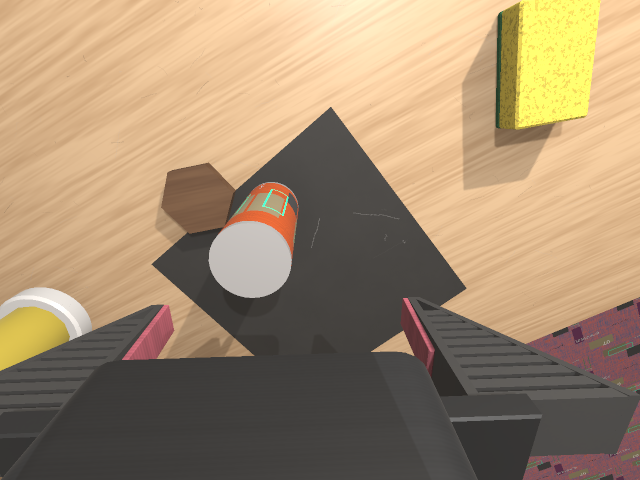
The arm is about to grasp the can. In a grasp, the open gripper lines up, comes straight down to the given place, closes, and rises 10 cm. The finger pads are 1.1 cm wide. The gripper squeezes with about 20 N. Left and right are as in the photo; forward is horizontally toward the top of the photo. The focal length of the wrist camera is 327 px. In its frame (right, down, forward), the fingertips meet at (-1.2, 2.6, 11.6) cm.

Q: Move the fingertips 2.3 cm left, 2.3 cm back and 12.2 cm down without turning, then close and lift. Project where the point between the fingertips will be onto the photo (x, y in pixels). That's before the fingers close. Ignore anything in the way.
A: (268, 246)

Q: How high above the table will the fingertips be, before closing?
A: 10.6 cm

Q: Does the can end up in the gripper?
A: Yes
